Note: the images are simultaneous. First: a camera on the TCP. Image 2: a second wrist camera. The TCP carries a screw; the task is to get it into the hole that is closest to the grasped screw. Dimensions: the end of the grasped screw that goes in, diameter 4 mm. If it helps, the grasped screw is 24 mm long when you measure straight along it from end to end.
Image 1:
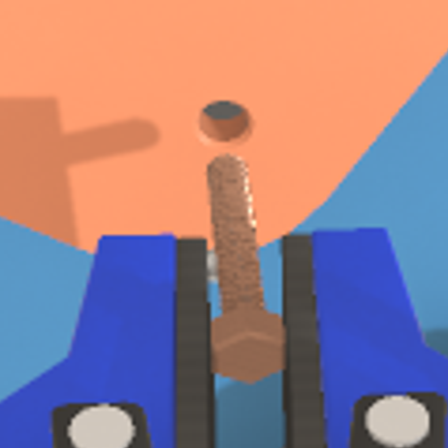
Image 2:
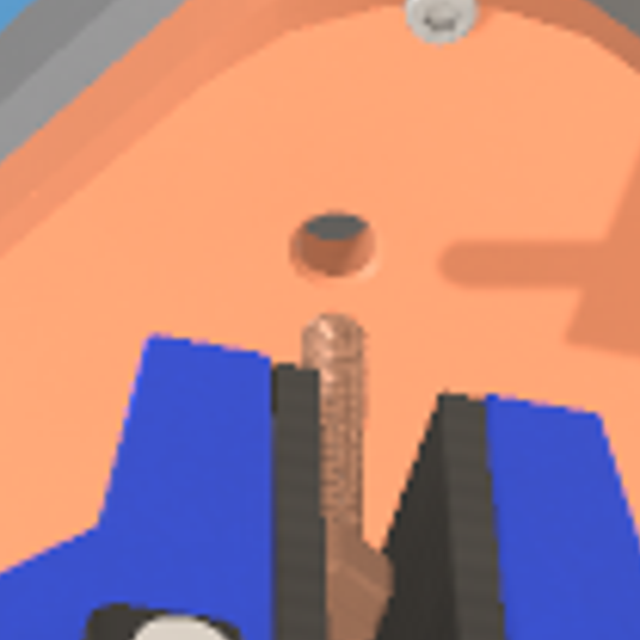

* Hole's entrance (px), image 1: [223, 124]
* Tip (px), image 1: [226, 168]
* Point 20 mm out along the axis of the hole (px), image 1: [226, 262]
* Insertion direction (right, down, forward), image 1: [-0.05, -0.77, 0.64]
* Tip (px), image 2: [333, 337]
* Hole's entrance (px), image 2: [336, 250]
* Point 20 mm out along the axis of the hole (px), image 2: [346, 476]
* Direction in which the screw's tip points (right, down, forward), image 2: [0.00, -0.72, 0.69]
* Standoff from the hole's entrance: 7.5 mm
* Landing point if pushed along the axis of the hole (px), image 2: [330, 257]
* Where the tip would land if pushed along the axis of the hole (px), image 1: [225, 119]

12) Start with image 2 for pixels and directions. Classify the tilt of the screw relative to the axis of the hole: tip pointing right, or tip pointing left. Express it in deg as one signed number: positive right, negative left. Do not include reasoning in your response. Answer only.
+2.5

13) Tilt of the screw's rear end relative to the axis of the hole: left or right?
Left

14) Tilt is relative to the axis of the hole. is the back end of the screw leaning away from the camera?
no

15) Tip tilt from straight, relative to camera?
4.2° away from the camera.
